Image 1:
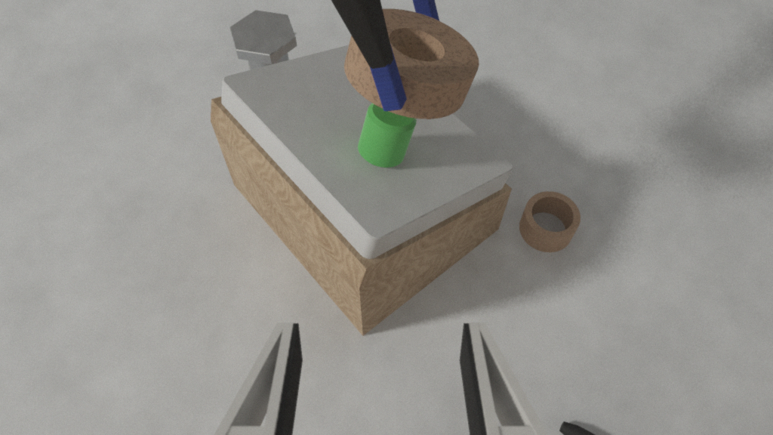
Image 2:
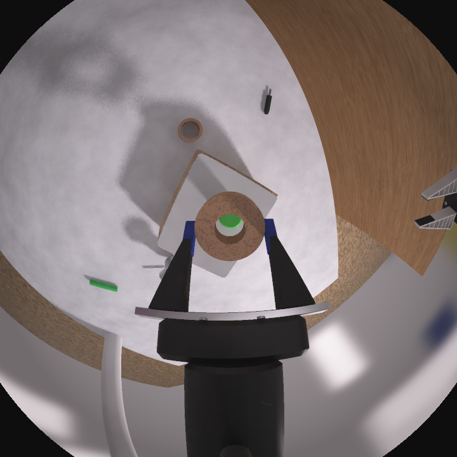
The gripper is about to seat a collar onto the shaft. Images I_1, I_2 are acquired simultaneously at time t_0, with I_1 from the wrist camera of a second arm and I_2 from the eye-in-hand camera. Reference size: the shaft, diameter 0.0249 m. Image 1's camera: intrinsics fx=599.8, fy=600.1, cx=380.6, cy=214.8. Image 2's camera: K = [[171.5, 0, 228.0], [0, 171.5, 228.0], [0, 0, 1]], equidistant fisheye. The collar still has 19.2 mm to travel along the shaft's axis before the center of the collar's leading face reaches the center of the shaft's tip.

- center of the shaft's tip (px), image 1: [393, 112]
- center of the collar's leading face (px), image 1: [405, 79]
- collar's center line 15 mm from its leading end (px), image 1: [414, 51]
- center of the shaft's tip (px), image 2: [230, 217]
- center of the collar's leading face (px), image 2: [229, 223]
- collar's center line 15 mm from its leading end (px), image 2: [229, 228]
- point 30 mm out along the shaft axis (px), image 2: [231, 227]
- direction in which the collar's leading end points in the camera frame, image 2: [0.00, -0.32, 0.95]
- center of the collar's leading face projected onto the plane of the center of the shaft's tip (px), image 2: [229, 217]
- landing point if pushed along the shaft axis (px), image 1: [395, 111]
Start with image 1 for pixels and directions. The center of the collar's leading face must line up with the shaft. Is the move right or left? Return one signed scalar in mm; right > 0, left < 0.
-0.7
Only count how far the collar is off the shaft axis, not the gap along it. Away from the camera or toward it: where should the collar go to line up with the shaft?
Toward it
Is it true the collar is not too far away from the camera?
No
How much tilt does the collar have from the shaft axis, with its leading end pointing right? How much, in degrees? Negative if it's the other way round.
-1
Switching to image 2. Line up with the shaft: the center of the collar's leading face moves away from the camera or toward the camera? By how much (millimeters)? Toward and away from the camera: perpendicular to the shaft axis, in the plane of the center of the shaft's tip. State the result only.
away, 0.6 mm
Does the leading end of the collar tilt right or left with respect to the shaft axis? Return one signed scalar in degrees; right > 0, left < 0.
1
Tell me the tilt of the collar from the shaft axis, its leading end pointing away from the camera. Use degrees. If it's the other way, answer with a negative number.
1
